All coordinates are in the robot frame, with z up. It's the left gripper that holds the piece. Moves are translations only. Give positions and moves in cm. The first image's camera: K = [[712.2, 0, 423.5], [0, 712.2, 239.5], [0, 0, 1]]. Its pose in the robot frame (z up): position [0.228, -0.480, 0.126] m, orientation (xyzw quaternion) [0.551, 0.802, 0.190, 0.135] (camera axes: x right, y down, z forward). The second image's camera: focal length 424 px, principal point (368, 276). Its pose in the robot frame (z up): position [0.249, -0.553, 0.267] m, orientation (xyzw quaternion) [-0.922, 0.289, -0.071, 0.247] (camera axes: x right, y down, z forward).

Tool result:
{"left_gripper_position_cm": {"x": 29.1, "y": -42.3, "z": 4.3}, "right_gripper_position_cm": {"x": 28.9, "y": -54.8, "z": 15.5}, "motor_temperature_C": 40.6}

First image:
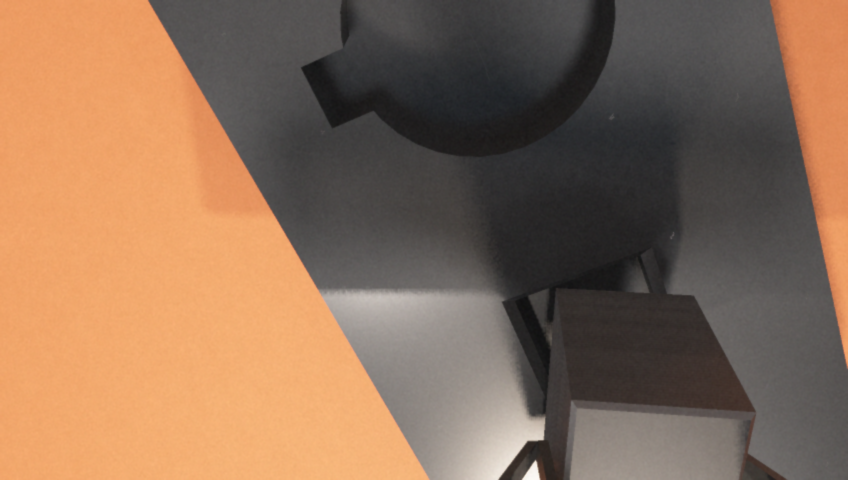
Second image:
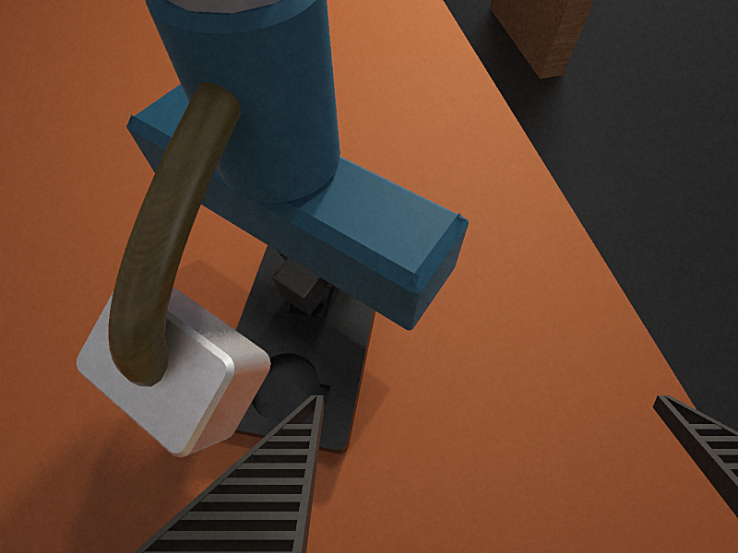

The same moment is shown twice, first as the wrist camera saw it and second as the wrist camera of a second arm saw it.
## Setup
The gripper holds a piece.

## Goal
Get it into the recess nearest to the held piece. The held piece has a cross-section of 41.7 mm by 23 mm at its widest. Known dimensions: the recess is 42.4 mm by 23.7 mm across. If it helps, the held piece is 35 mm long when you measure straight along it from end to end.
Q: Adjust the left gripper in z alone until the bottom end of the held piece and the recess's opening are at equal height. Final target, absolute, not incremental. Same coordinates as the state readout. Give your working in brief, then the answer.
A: Now at {"x": 29.1, "y": -42.3, "z": 4.3}
Move by {"x": 0.0, "y": 0.0, "z": -0.6}
x: 29.1 + 0.0 = 29.1
y: -42.3 + 0.0 = -42.3
z: 4.3 - 0.6 = 3.7
So: {"x": 29.1, "y": -42.3, "z": 3.7}

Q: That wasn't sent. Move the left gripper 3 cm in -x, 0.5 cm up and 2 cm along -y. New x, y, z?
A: {"x": 26.1, "y": -44.3, "z": 4.8}

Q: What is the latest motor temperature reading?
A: 40.6 C
